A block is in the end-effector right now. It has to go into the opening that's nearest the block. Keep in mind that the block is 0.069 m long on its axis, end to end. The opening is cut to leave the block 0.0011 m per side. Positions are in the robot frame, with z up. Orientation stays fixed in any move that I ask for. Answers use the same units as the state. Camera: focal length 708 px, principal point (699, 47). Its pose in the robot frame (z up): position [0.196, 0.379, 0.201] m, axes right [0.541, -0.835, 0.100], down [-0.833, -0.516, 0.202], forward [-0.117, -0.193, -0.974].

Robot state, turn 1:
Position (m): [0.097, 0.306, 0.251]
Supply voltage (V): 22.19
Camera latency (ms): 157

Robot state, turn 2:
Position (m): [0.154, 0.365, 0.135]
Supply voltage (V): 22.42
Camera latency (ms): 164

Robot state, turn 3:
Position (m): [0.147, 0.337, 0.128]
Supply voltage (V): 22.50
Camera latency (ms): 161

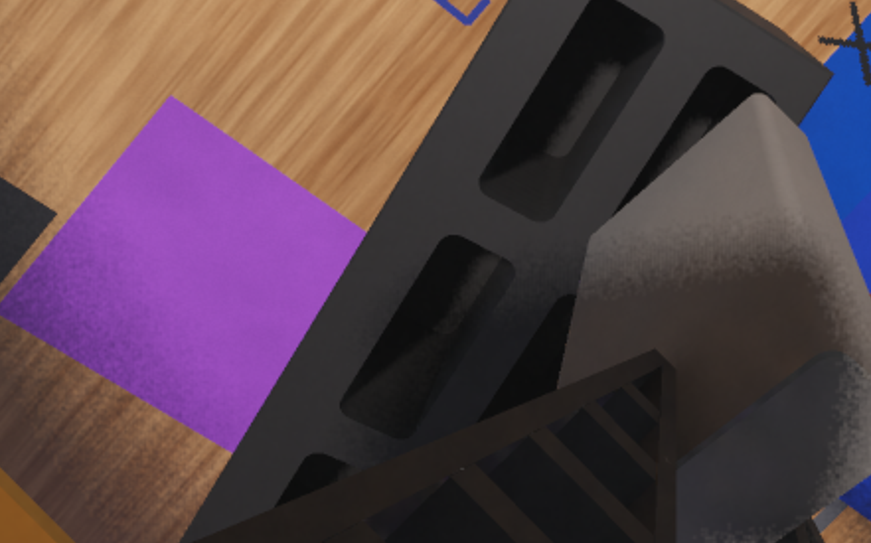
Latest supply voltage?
22.50 V
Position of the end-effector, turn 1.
[0.097, 0.306, 0.251]
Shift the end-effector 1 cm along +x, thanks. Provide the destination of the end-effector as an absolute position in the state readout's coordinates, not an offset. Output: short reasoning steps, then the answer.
Now at [0.147, 0.337, 0.128]
Move by [0.010, 0.000, 0.000]
x: 0.147 + 0.010 = 0.157
y: 0.337 + 0.000 = 0.337
z: 0.128 + 0.000 = 0.128
Answer: [0.157, 0.337, 0.128]
